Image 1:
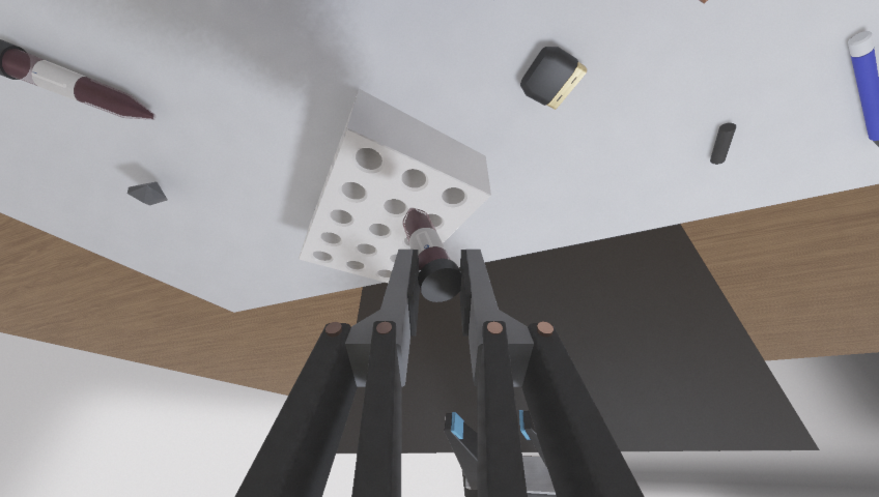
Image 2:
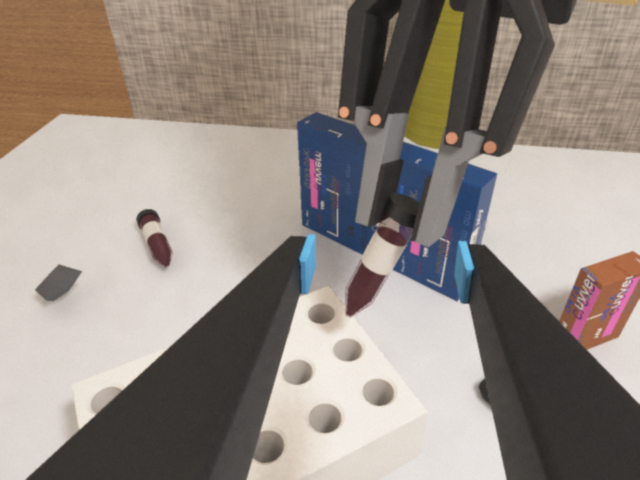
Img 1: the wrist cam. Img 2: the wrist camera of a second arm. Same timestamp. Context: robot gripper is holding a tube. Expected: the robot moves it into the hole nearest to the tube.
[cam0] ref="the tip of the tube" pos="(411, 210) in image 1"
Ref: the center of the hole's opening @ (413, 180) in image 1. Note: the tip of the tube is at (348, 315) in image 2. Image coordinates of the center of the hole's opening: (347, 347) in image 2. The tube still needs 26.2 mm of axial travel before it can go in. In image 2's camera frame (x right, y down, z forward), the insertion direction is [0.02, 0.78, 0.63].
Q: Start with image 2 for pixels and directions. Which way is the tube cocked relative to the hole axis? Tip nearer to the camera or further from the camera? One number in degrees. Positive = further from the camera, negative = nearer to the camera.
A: -9.4
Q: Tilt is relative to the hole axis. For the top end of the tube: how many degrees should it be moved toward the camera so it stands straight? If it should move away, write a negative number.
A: +9.4°
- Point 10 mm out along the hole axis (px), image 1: (412, 191)
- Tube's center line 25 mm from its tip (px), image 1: (420, 231)
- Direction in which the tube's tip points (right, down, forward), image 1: [-0.26, -0.56, 0.78]
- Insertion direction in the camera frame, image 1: [0.00, -0.81, 0.58]
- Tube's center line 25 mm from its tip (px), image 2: (368, 278)
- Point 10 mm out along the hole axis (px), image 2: (347, 335)
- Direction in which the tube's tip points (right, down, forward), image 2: [-0.37, 0.80, 0.48]
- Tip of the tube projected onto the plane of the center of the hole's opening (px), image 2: (347, 347)
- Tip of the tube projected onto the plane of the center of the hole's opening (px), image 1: (413, 180)
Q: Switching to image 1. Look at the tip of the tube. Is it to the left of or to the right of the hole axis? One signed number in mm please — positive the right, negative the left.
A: 0.0
